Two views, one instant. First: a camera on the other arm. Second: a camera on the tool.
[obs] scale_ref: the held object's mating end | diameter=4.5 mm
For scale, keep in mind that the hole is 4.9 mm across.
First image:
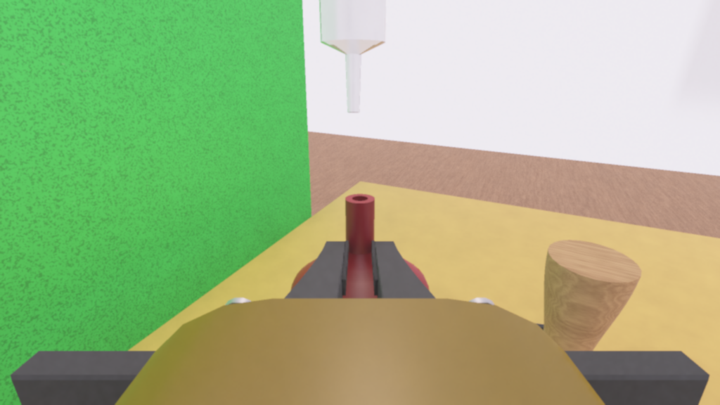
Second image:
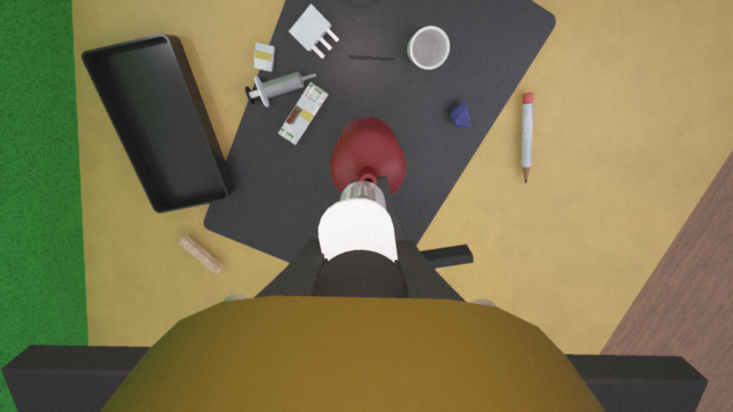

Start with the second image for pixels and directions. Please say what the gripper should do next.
Move the held object 2.6 mm right and 4.3 mm farther from the camera. Then push it straight in.
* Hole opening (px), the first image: (360, 198)
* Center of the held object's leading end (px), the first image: (353, 112)
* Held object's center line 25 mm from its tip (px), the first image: (352, 17)
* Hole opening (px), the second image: (368, 182)
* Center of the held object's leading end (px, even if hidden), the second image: (362, 188)
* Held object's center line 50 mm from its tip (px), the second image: (361, 234)
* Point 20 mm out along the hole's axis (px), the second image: (368, 194)
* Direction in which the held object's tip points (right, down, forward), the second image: [0.00, -0.34, 0.94]
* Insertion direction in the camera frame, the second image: [0.00, -0.34, 0.94]
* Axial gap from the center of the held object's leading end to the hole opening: 25.1 mm
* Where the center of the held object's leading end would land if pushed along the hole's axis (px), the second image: (363, 174)
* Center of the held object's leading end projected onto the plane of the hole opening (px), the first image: (354, 193)

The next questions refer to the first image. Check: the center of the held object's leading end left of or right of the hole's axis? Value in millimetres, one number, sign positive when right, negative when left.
-1.8

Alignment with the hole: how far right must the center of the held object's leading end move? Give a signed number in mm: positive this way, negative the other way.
1.8
